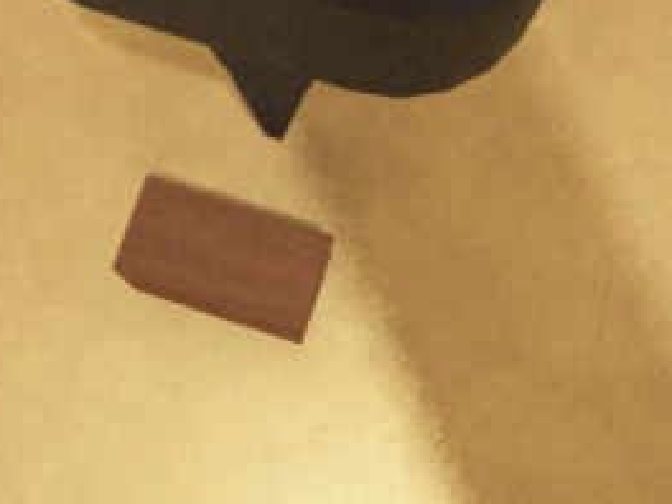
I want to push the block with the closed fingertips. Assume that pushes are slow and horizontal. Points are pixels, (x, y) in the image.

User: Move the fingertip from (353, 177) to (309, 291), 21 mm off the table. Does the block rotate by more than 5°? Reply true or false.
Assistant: true
